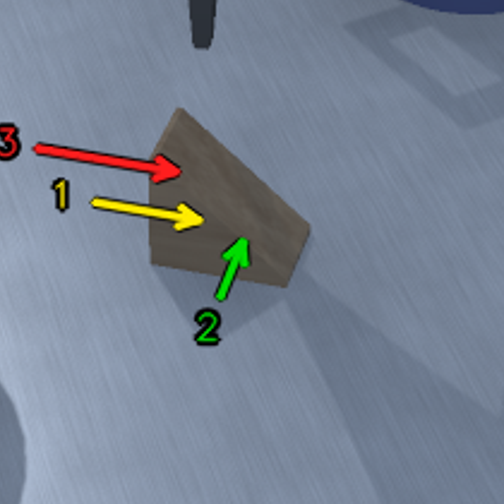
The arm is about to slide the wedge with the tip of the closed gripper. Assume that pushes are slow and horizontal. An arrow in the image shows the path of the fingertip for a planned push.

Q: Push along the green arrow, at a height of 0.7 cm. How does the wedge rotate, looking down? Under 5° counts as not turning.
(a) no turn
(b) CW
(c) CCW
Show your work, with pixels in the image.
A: The push goes from (220, 296) to (242, 242).
In the image, it goes mostly up.
The center of mass is at (211, 209). Projected to the push's height, it's at (211, 228).
The push's line passes right of the center of mass.
Pushing up, right of the center of mass, turns it counterclockwise.
Answer: c
